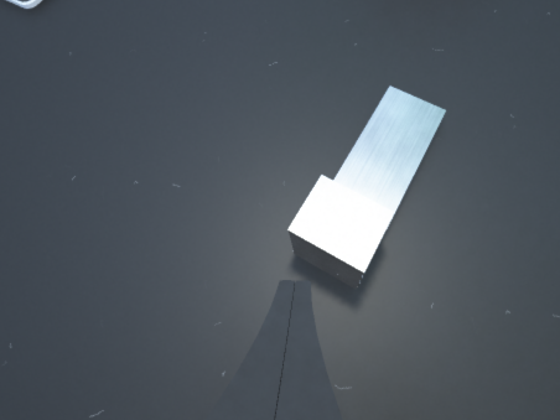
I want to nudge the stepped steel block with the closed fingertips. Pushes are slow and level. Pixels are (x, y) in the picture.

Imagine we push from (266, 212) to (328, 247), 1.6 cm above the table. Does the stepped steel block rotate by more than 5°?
Yes.
